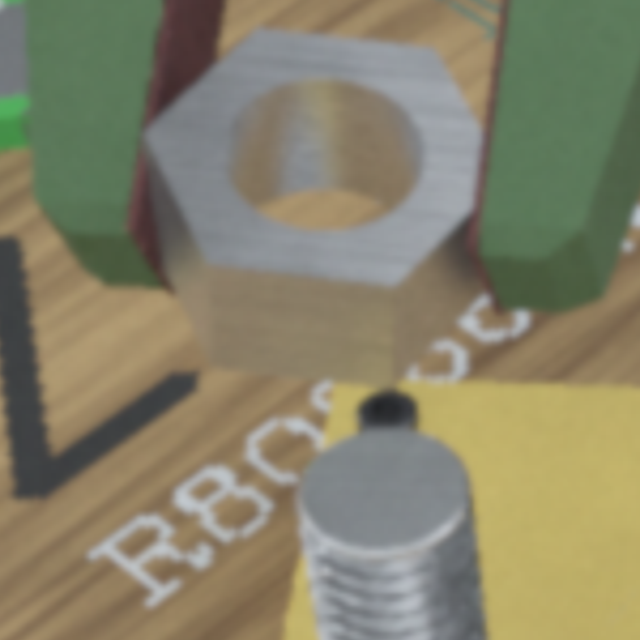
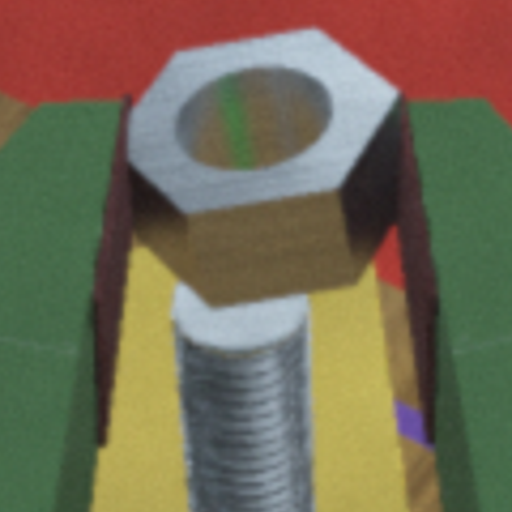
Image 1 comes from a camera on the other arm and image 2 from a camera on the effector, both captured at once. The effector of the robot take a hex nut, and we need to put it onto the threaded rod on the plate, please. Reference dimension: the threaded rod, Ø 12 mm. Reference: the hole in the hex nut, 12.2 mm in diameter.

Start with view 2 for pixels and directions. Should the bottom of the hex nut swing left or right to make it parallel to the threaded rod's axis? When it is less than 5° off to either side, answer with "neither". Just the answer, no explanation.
Left
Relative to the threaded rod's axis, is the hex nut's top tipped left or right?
Left
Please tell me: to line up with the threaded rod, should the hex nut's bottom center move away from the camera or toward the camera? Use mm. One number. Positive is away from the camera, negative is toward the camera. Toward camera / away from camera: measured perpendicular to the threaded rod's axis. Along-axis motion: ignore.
4.9
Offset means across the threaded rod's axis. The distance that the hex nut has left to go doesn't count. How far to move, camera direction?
4.9 mm away from the camera.
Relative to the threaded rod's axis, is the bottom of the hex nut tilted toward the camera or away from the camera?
Toward
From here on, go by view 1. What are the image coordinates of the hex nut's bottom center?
(323, 263)
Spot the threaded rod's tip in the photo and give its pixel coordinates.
(383, 488)
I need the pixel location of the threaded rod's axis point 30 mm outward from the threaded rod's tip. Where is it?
(335, 139)
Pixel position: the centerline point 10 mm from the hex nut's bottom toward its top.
(324, 155)
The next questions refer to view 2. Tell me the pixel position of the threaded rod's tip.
(239, 298)
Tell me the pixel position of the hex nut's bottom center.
(275, 216)
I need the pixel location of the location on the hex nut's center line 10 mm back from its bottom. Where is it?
(254, 119)
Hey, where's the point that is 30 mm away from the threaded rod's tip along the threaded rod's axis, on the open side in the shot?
(224, 38)
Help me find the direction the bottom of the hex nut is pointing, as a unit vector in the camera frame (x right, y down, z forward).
[0.16, 0.75, 0.65]
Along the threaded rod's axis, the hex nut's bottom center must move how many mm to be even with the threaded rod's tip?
15.3 mm
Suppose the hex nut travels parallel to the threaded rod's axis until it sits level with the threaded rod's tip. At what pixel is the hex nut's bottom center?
(280, 341)
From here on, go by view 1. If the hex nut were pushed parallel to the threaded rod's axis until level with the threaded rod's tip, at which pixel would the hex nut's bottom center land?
(348, 431)
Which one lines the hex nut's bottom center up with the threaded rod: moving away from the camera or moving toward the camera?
Toward
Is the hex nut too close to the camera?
No.
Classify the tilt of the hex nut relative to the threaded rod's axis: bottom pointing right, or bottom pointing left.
Left
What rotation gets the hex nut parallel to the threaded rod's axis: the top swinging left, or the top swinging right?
Left
